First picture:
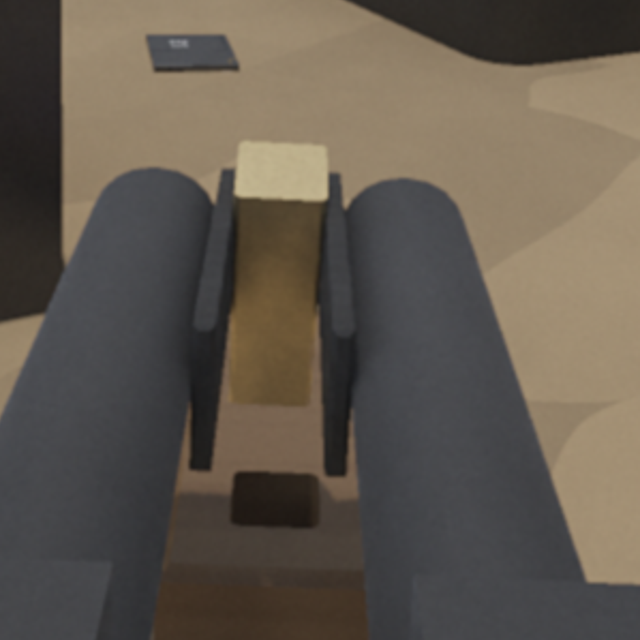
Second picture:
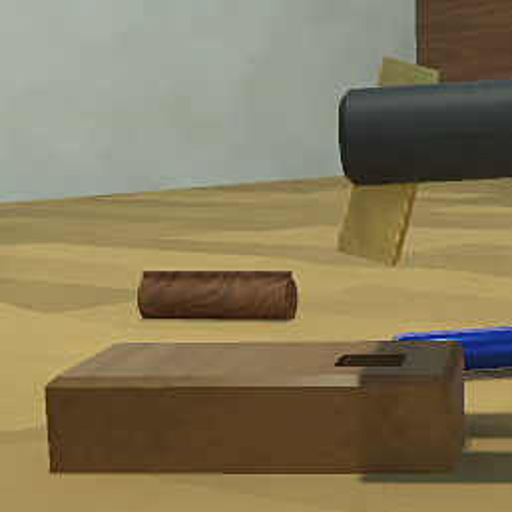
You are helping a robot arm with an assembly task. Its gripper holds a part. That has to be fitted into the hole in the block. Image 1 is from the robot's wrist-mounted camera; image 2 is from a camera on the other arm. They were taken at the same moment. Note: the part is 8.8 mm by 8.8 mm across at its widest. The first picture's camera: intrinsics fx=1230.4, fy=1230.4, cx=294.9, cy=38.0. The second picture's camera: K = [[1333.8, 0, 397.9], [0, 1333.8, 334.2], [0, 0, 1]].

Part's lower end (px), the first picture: [270, 374]
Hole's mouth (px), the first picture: [275, 498]
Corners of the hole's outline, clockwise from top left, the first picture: [233, 469], [319, 473], [320, 529], [228, 525]
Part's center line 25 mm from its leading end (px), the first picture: [280, 195]
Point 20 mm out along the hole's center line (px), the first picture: [282, 340]
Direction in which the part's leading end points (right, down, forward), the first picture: [-0.05, 0.85, 0.52]
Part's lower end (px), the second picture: [367, 255]
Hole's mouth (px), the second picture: [371, 360]
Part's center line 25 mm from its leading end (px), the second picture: [409, 87]
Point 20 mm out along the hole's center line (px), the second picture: [366, 226]
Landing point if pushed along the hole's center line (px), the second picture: [370, 361]
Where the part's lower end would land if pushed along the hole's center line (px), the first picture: [265, 498]

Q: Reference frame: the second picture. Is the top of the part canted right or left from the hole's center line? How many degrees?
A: Right, 16°

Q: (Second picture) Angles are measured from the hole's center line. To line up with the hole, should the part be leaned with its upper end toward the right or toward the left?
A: Its upper end should be leaned toward the left.

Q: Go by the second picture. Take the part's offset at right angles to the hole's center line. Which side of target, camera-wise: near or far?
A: Near.

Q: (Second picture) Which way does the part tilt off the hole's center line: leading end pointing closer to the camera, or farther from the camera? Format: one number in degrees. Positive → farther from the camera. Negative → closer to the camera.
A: +2

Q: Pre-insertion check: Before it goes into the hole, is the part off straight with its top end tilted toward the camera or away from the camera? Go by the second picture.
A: Its top end is tilted 2° toward the camera.
